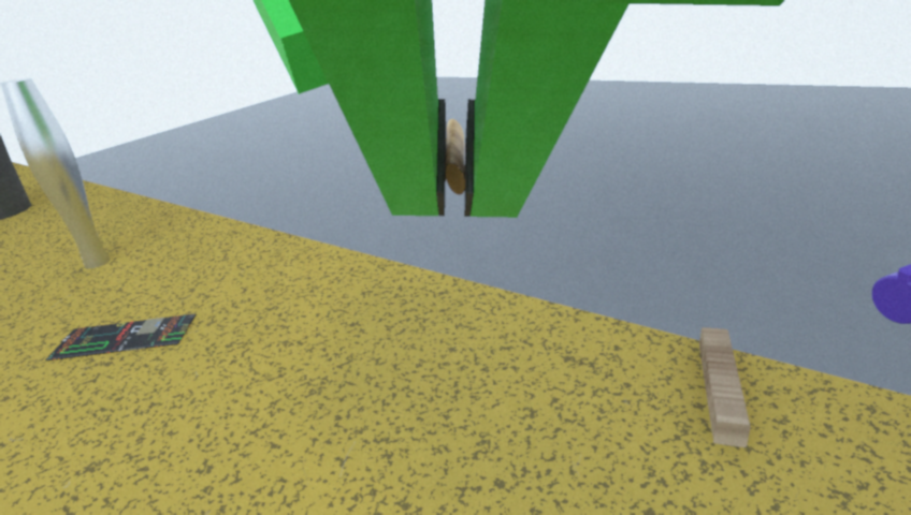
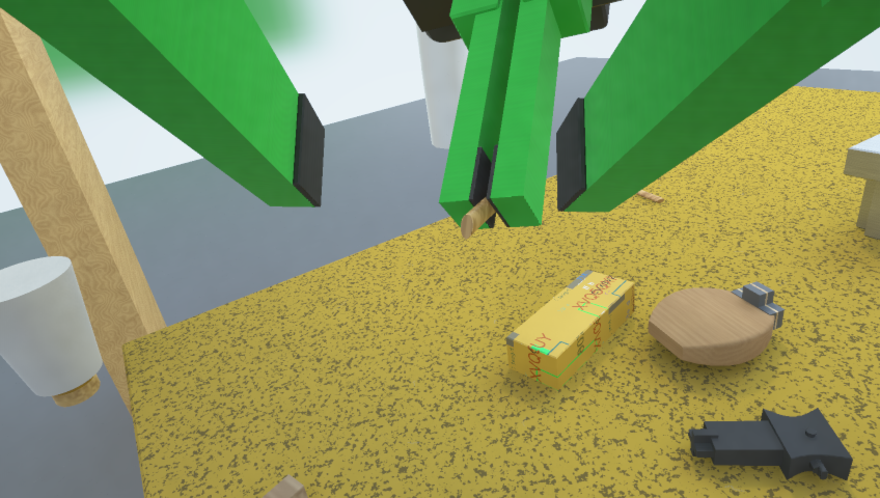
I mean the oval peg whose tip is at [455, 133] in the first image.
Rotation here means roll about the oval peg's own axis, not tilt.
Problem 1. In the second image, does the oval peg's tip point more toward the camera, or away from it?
Toward
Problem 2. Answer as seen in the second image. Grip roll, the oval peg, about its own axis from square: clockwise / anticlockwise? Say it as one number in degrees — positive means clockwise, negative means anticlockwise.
18
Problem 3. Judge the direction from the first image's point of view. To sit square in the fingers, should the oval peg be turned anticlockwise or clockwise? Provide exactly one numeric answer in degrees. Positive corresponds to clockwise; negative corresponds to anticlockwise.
18
